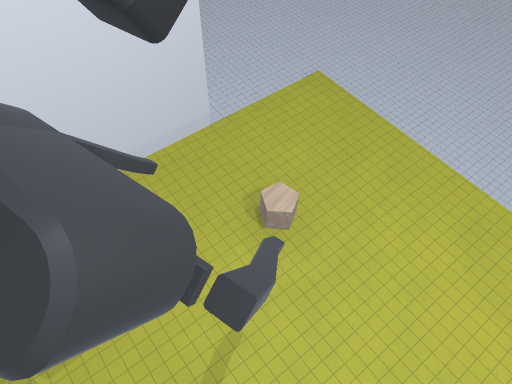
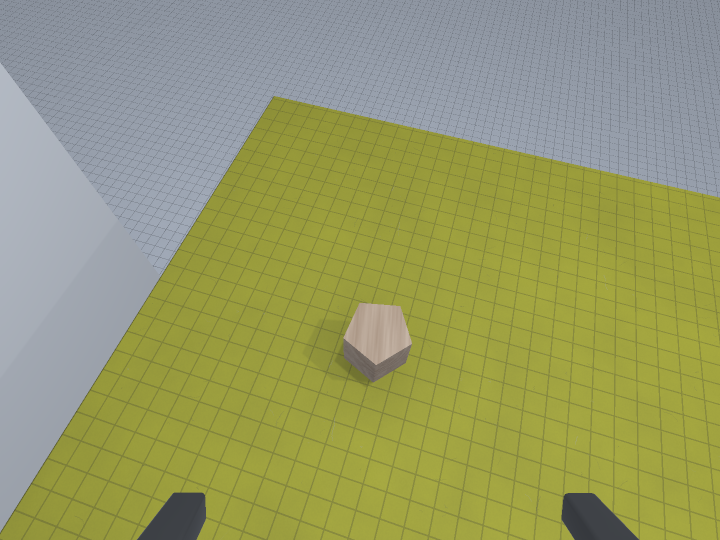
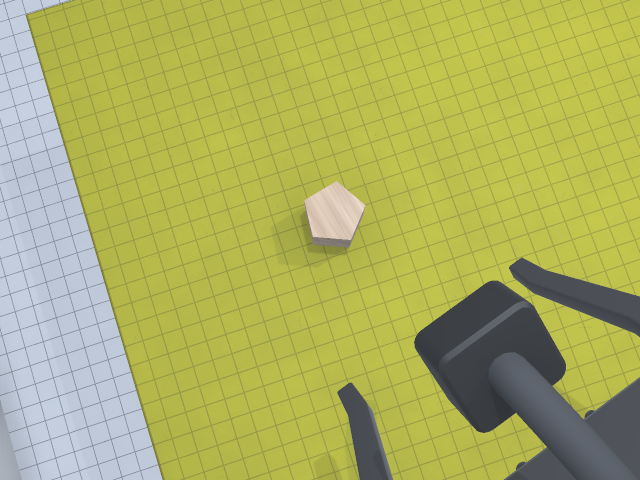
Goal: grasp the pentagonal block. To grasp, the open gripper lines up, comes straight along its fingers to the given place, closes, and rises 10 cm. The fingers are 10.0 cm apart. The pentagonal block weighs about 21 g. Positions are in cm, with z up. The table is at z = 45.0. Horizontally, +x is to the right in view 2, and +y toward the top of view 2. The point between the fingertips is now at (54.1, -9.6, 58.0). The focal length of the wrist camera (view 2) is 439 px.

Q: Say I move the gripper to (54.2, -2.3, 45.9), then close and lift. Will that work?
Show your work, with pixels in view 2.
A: Open fingertips: (286, 376) and (452, 377)
Their height above the table: 0.9 cm
Way in: clear.
The fingers overlap it by 0.6 cm from their tips.
They only catch its edge, so the first finger pushes it aside.
Answer: No

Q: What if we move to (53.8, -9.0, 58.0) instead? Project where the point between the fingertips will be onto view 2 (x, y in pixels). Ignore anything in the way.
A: (376, 483)

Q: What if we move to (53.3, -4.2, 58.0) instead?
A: (357, 327)

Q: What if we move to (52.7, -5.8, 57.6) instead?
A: (338, 376)
